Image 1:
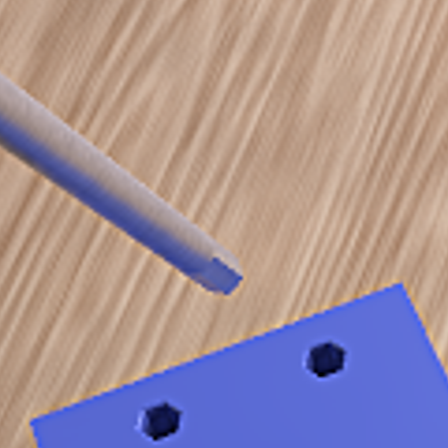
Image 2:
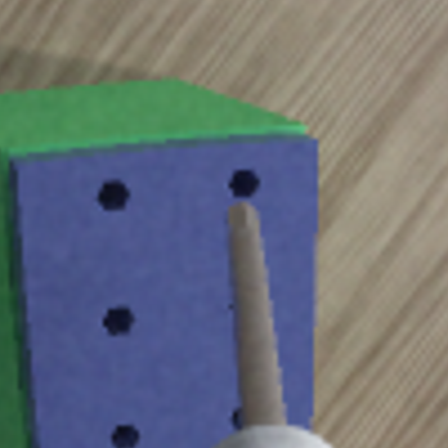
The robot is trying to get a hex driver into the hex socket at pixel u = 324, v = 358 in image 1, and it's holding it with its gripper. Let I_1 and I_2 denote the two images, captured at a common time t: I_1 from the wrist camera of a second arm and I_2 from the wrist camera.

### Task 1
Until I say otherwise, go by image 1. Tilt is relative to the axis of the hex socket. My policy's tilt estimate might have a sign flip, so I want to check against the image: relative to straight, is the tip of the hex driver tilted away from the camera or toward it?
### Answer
The tip is tilted away from the camera.
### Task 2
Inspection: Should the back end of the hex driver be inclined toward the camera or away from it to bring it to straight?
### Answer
The back end should be inclined 15.3° away from the camera.
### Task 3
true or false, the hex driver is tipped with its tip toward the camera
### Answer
false
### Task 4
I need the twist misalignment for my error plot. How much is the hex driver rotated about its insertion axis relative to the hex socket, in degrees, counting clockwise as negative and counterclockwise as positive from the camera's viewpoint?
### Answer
22.0°
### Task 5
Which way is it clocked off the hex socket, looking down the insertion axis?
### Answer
Counterclockwise
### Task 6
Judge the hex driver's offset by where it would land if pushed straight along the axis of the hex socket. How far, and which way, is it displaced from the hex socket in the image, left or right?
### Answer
9.7 mm left
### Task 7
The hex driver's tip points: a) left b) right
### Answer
b
